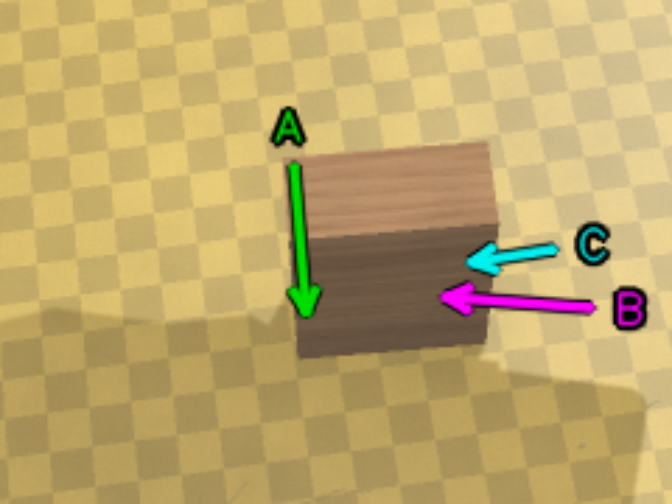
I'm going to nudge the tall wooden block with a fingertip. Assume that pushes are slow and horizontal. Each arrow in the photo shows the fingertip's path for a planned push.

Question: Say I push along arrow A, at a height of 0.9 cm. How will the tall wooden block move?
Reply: It slides, and turns counterclockwise by about 40° (seen from above).
